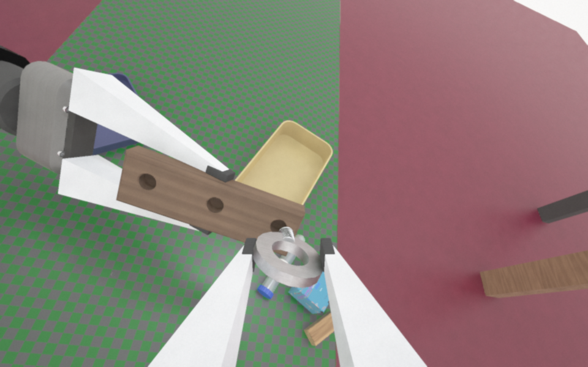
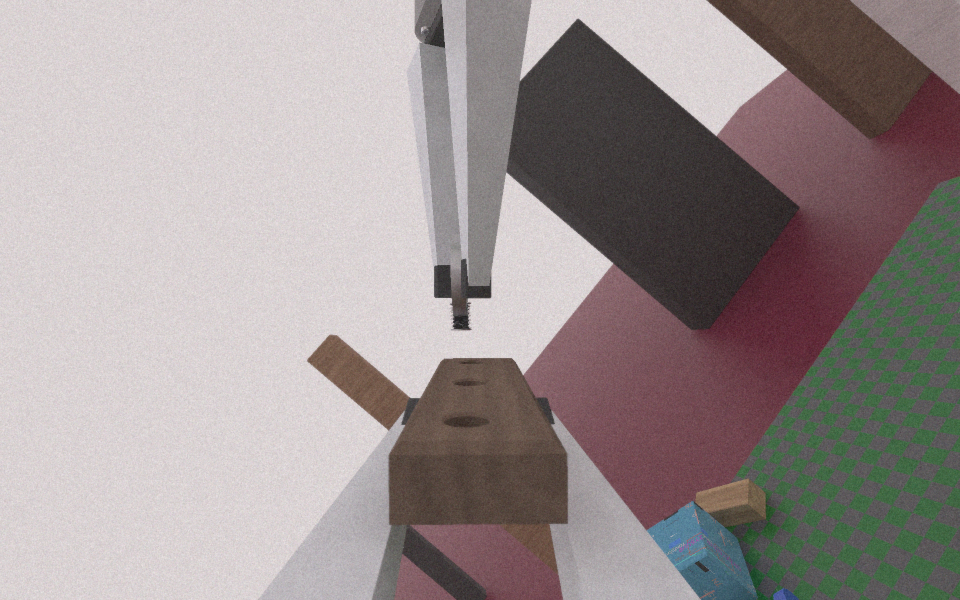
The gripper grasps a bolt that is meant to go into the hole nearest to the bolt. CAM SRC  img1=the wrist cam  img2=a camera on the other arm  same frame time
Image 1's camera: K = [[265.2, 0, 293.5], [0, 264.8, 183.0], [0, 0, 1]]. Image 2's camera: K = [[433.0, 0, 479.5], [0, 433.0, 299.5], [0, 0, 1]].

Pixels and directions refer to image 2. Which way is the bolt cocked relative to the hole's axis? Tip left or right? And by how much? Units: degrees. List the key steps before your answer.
Tip at (461, 330)
30 mm back along its center line: (459, 263)
If it were straight, that would be at (460, 263)
The difference has a component of 1.4 px left
At about 2.24 px/mm, that's 1.4 / 2.24 = 0.6 mm
Its tail end leans asin(0.6 / 30) = 1° that way, so its tip points right
Answer: right, 1°
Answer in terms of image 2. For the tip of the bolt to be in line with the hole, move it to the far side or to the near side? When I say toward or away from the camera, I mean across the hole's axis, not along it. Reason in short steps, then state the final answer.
Image 2: tip at (461, 330), hole at (471, 361)
Image 1: tip at (285, 233), hole at (278, 227)
Let g be the gap along the axis, d the offset away from image 2's camera, and s the offset to the right in image 2
s ≈ -4.6 mm
In image 2 it looks 14.0 mm out along the axis: 0.99 g + 0.15 d = 14.0
In image 1 it looks 4.8 mm across the axis (right is positive): 0.97 d - 0.26 s = 4.8
Solving: g = 13.6 mm, d = 3.7 mm
Answer: near side
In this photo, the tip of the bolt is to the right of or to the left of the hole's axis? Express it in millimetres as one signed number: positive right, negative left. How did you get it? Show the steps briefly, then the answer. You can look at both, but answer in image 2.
Tip at (461, 330), hole at (471, 361)
Gap along the axis ≈ 13.5 mm
Pushed straight in, it lands at (461, 360)
Its miss has a component of 10.5 px left
Scale that way ≈ 2.26 px/mm
Offset = 10.5 / 2.26 = 4.6 mm
Answer: -4.6
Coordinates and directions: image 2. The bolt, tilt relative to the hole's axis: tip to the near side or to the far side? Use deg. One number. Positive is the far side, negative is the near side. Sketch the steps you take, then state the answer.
If it were straight, the bolt would be seen about 85° from end-on
It's seen about 89° from end-on
Its tail end leans 89 - 85 = 4° to the far side, so its tip points to the near side
Answer: -4
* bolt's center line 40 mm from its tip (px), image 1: (290, 275)
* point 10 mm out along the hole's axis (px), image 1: (277, 235)
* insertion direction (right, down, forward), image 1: [-0.02, -0.32, 0.95]
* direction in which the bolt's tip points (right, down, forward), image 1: [-0.09, -0.32, 0.94]
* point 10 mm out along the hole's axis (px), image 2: (471, 339)
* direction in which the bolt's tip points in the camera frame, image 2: [0.03, 1.00, -0.05]
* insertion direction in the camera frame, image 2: [0.00, 1.00, 0.01]
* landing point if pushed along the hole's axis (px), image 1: (286, 223)
